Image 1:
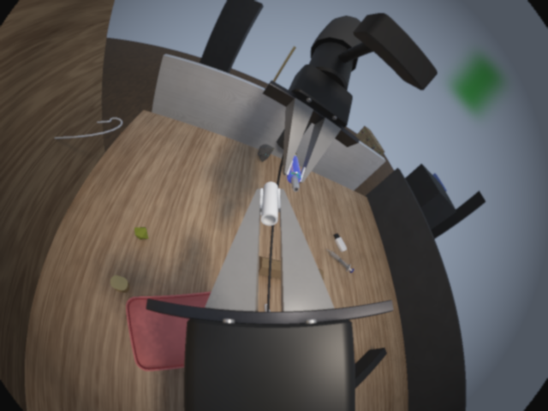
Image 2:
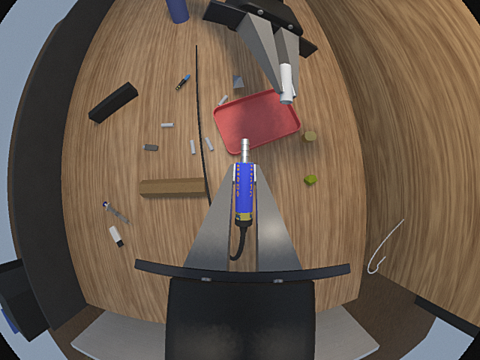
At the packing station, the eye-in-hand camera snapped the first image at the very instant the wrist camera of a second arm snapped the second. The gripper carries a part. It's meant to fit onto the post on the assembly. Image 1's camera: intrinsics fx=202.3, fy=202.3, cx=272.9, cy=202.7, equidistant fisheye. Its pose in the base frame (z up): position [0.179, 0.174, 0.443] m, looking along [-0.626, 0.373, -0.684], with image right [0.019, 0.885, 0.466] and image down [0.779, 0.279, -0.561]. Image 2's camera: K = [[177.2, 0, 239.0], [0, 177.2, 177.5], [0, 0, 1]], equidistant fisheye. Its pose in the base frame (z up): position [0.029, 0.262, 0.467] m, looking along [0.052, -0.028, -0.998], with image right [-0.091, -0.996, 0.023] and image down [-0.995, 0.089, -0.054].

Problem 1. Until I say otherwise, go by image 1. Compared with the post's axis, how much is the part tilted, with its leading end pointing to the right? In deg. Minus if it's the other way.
+1

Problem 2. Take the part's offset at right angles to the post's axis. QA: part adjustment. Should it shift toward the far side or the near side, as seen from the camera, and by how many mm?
Far side, 24 mm

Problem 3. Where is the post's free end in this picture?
(296, 189)

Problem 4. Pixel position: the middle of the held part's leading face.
(270, 187)

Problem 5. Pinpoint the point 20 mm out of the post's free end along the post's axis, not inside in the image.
(298, 204)

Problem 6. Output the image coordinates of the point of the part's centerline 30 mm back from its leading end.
(269, 219)

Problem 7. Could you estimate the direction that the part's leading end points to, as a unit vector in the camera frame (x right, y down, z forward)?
[0.02, -0.65, 0.76]

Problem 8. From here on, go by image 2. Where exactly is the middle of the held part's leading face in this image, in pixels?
(286, 102)

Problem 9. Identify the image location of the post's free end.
(245, 139)

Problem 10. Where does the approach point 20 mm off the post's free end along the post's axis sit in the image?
(245, 112)

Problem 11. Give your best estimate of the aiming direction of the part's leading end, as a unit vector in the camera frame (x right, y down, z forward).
[-0.03, 0.99, 0.10]

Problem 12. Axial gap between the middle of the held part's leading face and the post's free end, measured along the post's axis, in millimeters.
27 mm

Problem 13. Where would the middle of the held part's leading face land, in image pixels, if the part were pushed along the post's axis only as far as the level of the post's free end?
(286, 139)

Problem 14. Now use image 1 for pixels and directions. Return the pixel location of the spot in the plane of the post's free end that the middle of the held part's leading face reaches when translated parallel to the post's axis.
(271, 167)
